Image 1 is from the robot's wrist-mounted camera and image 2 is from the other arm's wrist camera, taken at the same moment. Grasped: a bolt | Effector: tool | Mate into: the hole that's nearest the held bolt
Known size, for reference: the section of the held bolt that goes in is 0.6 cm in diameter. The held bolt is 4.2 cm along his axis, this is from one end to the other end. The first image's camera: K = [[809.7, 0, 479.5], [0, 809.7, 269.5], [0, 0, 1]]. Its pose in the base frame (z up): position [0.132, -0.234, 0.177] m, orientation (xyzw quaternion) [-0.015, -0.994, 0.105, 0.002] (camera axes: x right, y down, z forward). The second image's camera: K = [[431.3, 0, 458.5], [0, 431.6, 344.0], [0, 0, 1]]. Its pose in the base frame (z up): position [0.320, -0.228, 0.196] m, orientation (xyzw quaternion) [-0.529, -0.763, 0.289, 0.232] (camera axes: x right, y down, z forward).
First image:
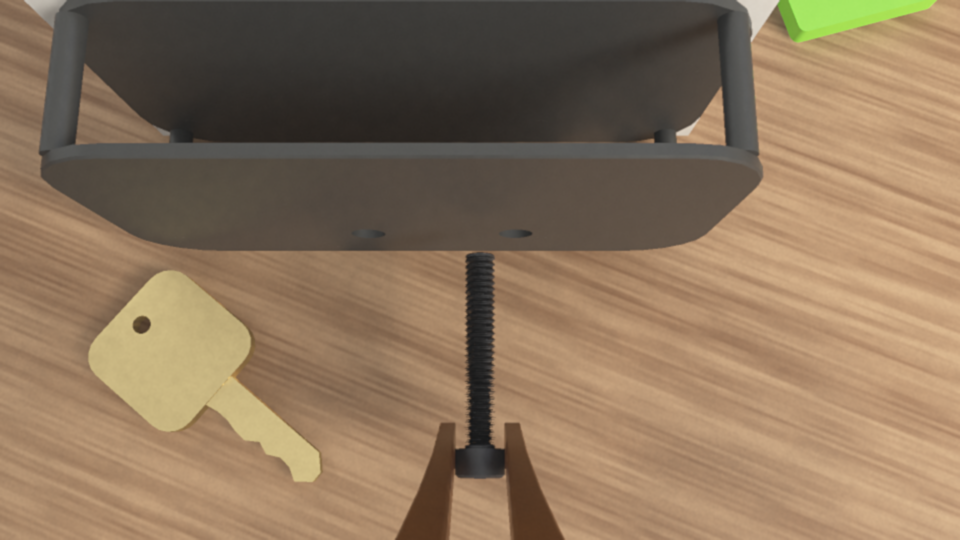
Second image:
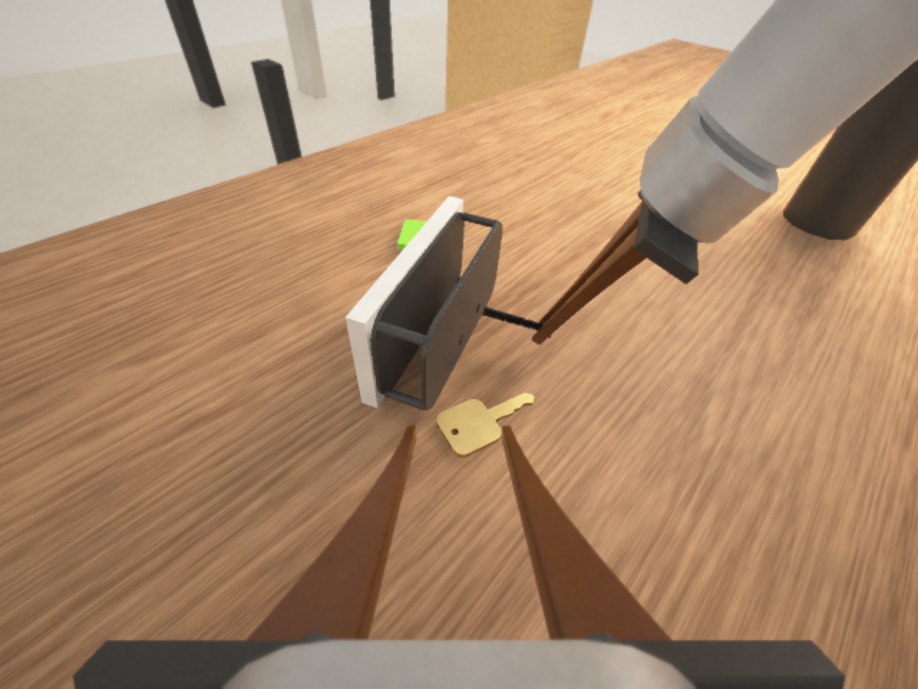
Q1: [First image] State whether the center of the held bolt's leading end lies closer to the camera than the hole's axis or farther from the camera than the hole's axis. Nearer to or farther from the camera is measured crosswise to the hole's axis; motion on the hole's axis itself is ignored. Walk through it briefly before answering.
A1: The first image: tip at (480, 255), hole at (515, 233)
The second image: tip at (484, 310), hole at (478, 308)
Let g be the gap along the axis, d the offset away from the first image's camera, and s the offset to the right in the first image
s ≈ -7.2 mm
In the first image it looks 4.1 mm out along the axis: 0.97 g + 0.25 d + 0.01 s = 4.1
In the second image it looks 0.4 mm across the axis (down is positive): 0.72 d - 0.69 s = 0.4
Solving: g = 5.9 mm, d = -6.3 mm
Final answer: closer
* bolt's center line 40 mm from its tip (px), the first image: (480, 466)
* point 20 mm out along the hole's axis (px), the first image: (516, 331)
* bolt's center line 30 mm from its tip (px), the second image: (532, 325)
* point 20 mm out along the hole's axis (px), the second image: (508, 317)
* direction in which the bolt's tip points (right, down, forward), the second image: [-0.93, -0.29, 0.22]
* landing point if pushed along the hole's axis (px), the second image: (474, 308)
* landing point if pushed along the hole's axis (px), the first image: (480, 225)
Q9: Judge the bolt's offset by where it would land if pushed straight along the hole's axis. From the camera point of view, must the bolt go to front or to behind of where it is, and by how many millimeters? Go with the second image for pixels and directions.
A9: To behind, 9.6 mm
